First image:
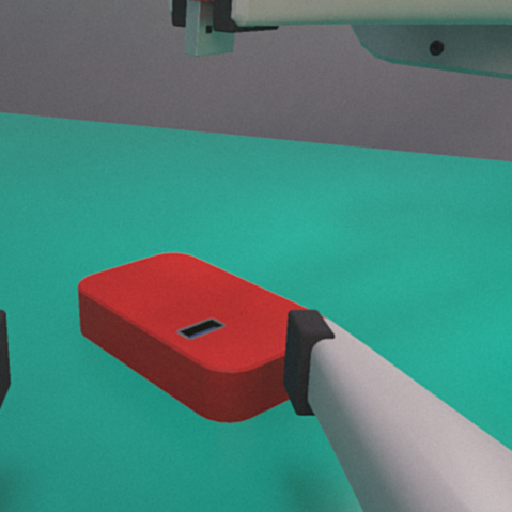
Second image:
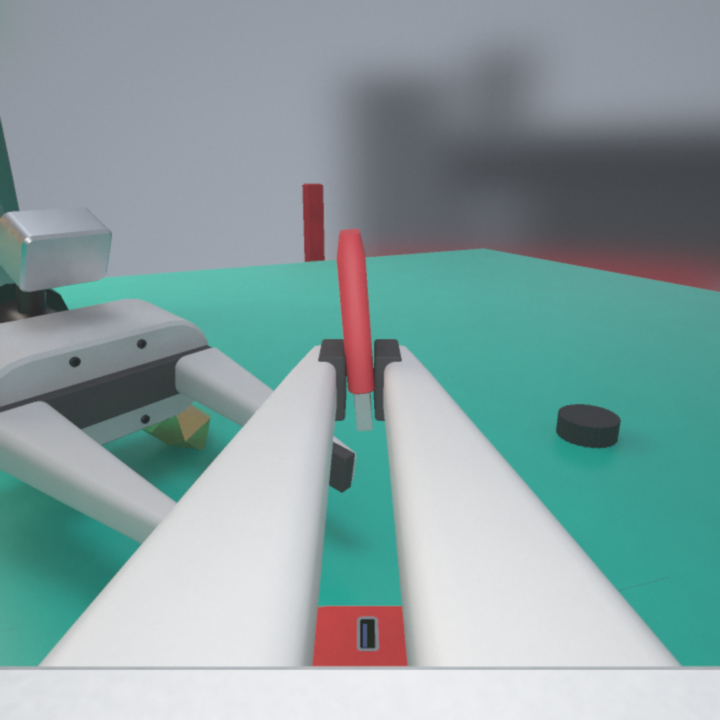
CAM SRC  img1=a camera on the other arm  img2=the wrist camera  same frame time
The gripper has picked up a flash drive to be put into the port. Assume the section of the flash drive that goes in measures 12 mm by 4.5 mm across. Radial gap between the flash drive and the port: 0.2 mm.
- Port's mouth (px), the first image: (201, 328)
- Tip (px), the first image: (209, 52)
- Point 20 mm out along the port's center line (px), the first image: (203, 264)
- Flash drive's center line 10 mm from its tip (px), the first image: (212, 6)
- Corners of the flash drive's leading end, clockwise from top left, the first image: (183, 53), (221, 48), (234, 52), (195, 57)
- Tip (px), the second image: (364, 421)
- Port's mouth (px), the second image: (367, 633)
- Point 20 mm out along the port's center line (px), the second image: (368, 582)
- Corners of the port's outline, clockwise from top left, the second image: (360, 619), (374, 619), (375, 648), (360, 648)
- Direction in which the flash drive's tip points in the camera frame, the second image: [0.08, 0.95, 0.32]
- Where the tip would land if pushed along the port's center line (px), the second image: (363, 630)
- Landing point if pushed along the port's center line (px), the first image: (201, 331)
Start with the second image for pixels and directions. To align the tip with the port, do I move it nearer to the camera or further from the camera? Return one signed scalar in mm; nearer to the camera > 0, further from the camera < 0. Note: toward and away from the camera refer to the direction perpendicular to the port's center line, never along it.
1.1
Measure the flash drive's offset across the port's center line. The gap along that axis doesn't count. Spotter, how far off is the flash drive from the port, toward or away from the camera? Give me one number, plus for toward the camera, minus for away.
-1.1 mm
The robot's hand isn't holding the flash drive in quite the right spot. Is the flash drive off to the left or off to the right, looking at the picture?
It's off to the left.
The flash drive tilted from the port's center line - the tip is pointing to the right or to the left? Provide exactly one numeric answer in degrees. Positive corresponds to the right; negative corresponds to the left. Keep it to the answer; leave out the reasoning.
4.4
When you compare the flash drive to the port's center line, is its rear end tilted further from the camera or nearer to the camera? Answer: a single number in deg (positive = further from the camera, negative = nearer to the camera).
0.0
